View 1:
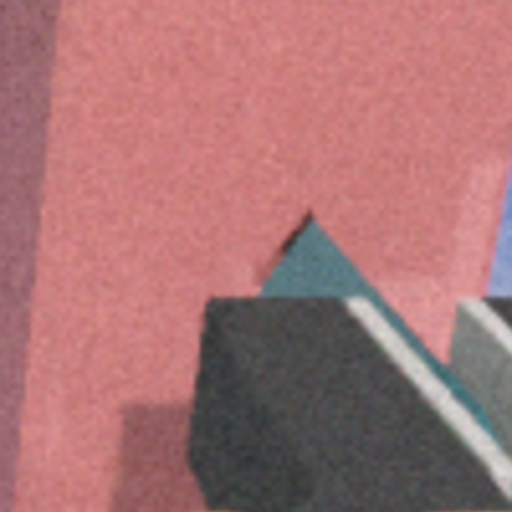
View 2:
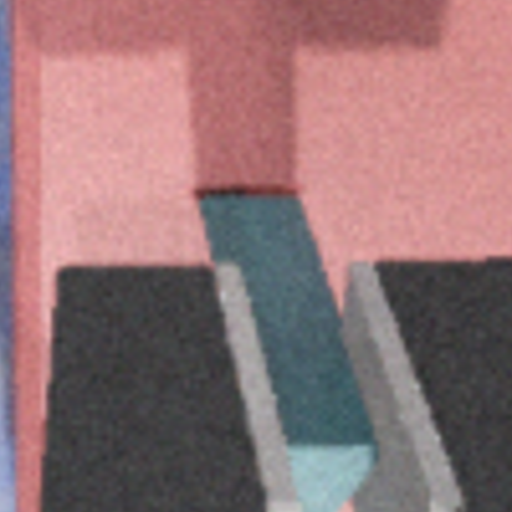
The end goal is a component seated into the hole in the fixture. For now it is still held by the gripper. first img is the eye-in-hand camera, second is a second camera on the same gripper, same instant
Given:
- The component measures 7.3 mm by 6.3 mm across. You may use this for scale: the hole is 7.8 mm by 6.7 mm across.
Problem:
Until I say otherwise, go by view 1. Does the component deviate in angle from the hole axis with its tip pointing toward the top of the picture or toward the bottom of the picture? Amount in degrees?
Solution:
0°
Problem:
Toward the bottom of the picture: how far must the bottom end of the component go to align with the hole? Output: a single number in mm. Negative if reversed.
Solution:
0
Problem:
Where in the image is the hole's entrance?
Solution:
(302, 263)
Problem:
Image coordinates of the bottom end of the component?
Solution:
(306, 267)
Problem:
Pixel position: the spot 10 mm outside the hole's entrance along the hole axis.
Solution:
(345, 314)
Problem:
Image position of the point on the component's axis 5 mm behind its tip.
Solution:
(327, 292)
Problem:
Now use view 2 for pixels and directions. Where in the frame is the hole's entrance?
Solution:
(245, 217)
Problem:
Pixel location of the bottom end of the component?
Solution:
(247, 224)
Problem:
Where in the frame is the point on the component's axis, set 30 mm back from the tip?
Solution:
(312, 452)
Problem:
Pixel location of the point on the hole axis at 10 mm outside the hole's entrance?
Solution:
(263, 282)
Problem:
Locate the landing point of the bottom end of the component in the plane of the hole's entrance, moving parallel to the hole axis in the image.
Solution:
(245, 218)
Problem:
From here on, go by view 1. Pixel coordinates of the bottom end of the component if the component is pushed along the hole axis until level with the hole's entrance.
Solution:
(302, 262)
